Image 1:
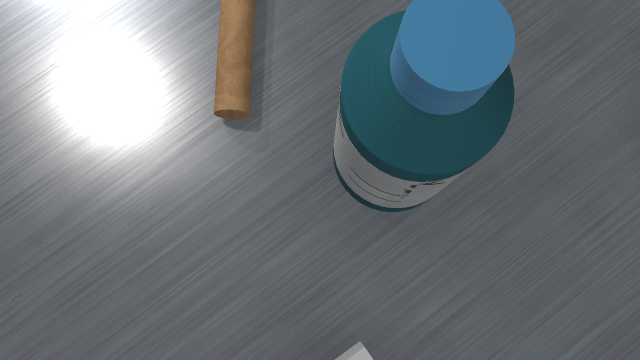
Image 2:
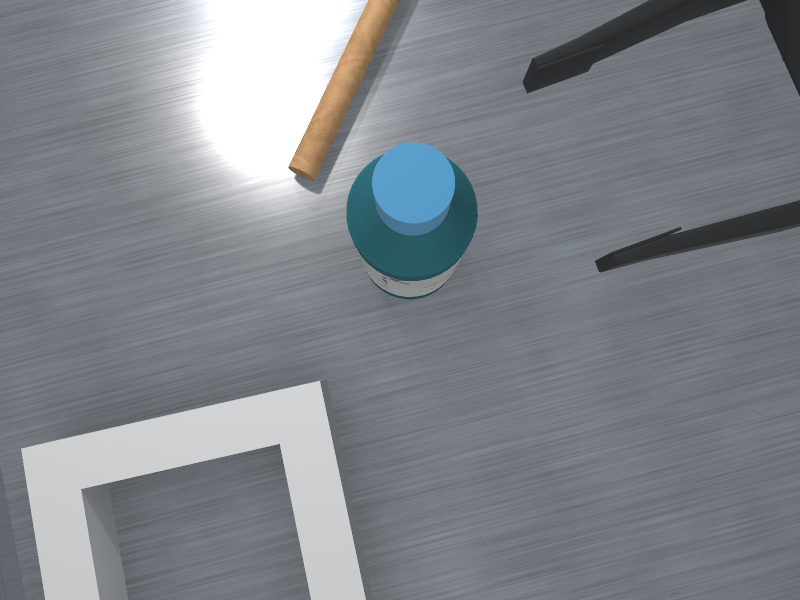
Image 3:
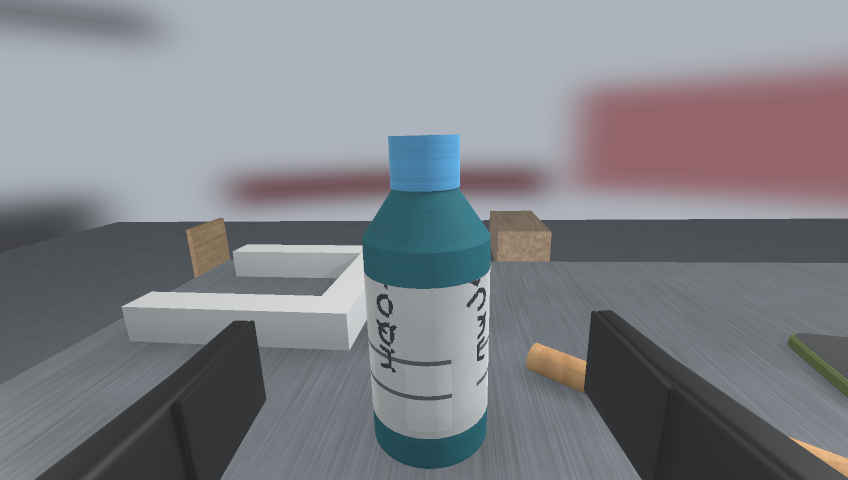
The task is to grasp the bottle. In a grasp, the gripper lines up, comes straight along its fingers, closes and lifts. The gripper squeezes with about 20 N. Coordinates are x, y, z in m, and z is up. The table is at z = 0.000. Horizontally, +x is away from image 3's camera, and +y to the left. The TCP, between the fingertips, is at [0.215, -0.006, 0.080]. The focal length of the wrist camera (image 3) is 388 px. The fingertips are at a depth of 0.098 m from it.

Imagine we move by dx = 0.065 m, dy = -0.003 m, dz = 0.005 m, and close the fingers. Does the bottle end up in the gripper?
Yes.

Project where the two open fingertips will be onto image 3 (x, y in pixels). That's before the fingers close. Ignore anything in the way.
[332, 260] and [532, 255]

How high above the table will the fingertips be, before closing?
0.085 m

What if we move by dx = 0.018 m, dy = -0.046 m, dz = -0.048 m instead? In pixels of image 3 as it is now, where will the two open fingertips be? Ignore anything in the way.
[444, 458] and [693, 450]

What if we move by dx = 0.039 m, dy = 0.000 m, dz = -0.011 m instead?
[309, 325] and [540, 319]

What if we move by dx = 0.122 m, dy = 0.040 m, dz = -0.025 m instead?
[283, 280] and [426, 277]

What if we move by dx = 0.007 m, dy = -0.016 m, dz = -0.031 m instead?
[342, 441] and [624, 432]

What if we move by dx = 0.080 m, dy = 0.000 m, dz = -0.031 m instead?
[338, 324] and [512, 319]

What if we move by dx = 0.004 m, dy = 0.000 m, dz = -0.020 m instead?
[276, 417] and [575, 408]

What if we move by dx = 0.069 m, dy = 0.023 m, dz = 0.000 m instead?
[272, 269] and [465, 264]
